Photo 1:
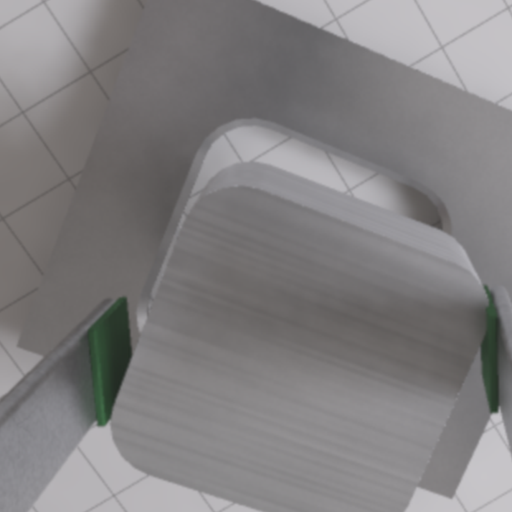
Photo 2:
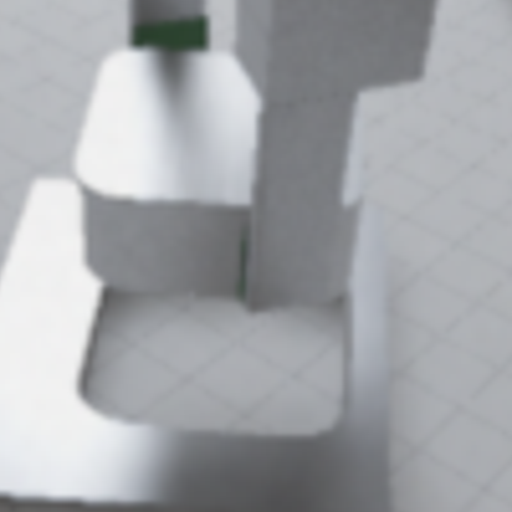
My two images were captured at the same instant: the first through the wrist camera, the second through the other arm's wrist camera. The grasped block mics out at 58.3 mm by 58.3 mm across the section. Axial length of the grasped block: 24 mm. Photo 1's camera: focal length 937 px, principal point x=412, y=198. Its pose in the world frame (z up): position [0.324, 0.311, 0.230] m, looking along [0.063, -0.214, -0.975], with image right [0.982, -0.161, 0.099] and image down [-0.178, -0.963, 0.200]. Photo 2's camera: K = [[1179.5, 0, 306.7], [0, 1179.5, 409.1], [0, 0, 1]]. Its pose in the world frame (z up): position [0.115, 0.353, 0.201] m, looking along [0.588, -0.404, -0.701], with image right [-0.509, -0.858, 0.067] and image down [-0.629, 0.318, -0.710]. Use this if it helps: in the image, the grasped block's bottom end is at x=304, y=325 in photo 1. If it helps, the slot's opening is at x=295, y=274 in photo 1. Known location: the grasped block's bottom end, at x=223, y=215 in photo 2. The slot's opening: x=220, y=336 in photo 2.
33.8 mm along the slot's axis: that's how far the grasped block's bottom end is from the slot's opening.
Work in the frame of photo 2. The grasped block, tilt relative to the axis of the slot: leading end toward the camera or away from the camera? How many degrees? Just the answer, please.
0°
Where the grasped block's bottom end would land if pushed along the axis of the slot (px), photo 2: x=221, y=328
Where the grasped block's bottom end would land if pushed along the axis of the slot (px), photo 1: x=306, y=278
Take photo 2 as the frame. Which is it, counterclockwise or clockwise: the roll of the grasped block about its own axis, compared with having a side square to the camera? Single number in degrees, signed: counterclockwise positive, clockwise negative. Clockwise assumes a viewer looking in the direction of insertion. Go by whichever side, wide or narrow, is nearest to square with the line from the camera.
-2
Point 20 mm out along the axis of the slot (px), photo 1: x=293, y=300
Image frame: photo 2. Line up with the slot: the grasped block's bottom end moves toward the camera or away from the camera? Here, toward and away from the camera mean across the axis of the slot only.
Toward
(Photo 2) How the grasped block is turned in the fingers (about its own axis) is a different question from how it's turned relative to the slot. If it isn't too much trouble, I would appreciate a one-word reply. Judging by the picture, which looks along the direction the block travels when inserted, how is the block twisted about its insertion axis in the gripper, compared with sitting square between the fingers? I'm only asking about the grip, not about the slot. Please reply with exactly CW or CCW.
CW
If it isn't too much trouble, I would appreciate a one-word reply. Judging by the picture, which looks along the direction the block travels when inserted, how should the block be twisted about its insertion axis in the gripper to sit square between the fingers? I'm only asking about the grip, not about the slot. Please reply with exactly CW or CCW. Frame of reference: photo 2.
CCW
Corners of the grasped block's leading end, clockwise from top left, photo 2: x=112, y=135, x=350, y=155, x=352, y=308, x=74, y=286
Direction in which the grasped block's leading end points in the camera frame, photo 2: [-0.09, 0.70, 0.70]
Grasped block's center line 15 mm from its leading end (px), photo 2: x=226, y=159
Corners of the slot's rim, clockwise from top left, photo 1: x=222, y=110, x=459, y=207, x=362, y=425, x=130, y=342
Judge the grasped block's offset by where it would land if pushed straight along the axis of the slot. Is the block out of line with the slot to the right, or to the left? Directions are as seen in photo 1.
right
